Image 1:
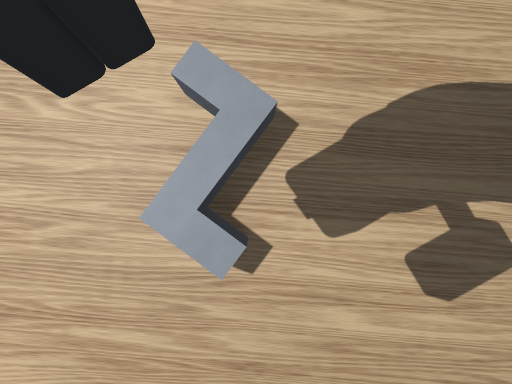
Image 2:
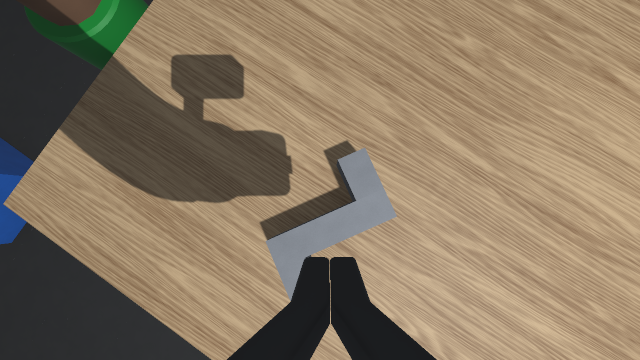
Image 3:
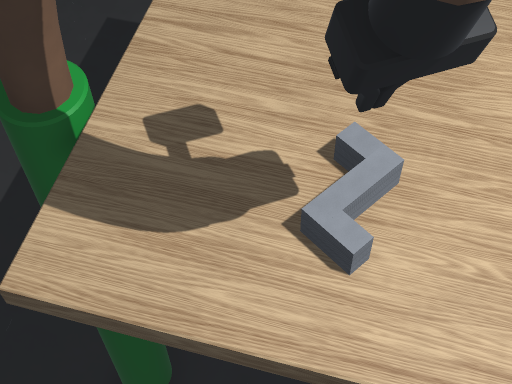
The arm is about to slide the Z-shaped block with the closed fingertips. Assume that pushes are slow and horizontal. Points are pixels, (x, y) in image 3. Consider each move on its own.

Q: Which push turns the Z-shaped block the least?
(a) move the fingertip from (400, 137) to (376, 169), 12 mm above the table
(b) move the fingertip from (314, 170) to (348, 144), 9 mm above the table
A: (a)

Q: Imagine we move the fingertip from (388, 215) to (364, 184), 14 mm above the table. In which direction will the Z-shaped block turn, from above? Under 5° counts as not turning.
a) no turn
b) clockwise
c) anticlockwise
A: c

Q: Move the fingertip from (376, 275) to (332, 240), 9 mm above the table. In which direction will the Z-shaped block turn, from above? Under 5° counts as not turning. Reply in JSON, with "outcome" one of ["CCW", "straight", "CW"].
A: {"outcome": "CW"}

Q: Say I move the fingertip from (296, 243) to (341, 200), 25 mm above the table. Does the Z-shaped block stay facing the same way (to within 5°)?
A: Yes.
